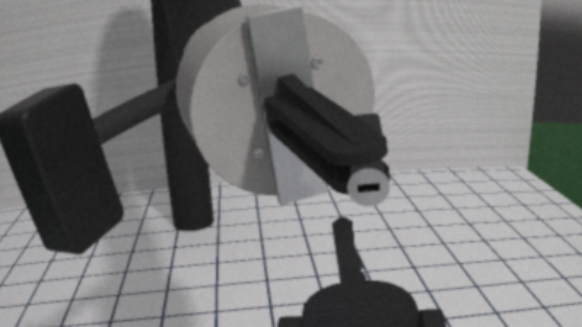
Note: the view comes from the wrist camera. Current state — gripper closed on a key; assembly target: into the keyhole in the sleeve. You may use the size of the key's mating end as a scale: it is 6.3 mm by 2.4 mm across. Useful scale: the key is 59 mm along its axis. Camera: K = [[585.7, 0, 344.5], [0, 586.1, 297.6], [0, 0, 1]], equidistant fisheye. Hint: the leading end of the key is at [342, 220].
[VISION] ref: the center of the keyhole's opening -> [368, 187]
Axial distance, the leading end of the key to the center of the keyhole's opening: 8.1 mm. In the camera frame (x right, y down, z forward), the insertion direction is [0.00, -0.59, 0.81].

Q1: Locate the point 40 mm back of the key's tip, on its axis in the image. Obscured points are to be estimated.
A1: [357, 302]
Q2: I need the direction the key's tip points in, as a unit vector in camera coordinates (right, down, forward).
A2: [-0.09, -0.57, 0.82]
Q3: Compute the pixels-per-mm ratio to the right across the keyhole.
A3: 3.5
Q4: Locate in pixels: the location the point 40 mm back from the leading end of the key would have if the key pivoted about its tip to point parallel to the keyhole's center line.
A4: [341, 305]
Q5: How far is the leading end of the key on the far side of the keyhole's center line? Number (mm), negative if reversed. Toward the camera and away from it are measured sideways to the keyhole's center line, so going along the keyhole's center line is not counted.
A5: 6.2
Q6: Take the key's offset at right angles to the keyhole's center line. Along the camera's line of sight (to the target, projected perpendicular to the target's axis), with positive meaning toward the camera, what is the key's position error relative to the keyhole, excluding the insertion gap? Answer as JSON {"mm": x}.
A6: {"mm": -6.2}
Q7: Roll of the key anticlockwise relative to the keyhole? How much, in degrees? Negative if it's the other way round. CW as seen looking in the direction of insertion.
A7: -3
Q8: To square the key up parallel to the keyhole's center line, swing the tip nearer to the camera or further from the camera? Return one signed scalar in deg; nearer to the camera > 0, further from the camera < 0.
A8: 1
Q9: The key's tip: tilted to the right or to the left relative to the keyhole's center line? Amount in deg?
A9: left, 5°
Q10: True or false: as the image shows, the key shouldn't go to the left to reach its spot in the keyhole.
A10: True
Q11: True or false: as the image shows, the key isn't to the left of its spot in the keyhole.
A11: False
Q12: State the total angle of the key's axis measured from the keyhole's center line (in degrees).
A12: 5°
